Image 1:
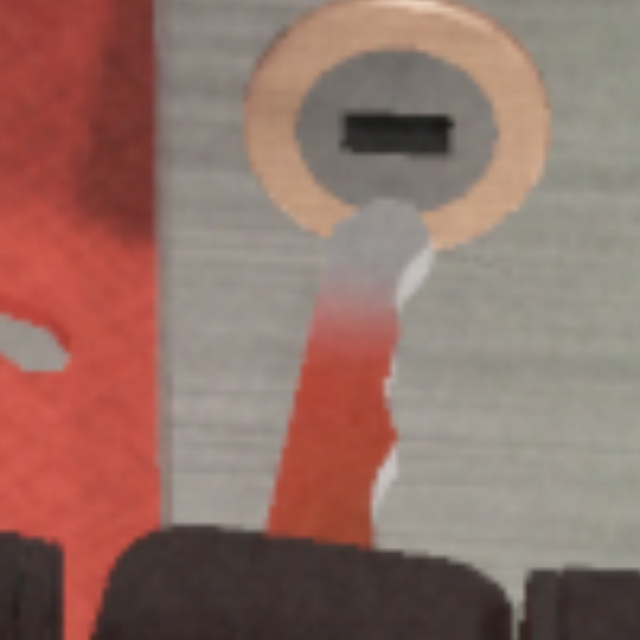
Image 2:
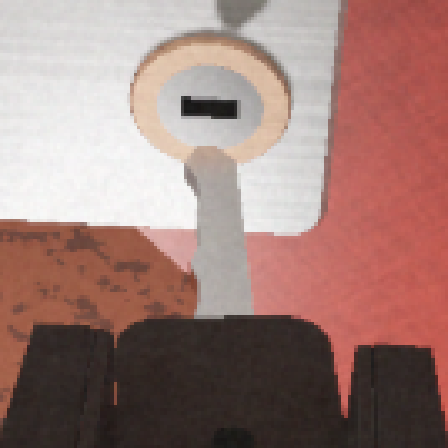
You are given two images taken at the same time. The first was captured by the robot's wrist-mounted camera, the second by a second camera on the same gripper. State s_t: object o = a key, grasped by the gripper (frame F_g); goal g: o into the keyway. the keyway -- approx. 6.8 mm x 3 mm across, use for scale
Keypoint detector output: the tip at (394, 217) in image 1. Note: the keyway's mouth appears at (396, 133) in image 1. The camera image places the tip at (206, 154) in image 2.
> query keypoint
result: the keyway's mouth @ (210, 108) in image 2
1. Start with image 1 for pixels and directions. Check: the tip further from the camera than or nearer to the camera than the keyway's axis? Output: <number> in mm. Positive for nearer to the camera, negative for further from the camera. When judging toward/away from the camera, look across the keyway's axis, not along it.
0.0
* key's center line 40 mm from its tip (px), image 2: (228, 414)
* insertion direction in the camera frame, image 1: [-0.01, -0.68, 0.73]
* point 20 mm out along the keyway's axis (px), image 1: (390, 340)
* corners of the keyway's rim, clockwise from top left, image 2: (181, 96), (239, 99), (239, 120), (181, 116)
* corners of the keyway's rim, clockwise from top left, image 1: (342, 110), (453, 116), (450, 157), (340, 150)
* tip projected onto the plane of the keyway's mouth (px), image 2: (210, 108)
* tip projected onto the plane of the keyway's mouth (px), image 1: (396, 134)
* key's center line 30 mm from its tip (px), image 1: (318, 585)
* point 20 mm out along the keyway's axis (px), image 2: (199, 223)
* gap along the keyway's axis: 8.5 mm
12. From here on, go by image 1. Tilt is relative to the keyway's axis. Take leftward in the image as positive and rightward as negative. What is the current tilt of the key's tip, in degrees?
-6°
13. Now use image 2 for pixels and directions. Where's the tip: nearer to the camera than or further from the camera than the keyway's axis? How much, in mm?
0.0 mm
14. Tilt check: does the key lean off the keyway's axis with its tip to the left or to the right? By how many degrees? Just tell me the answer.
left, 6 degrees
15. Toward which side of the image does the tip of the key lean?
Left
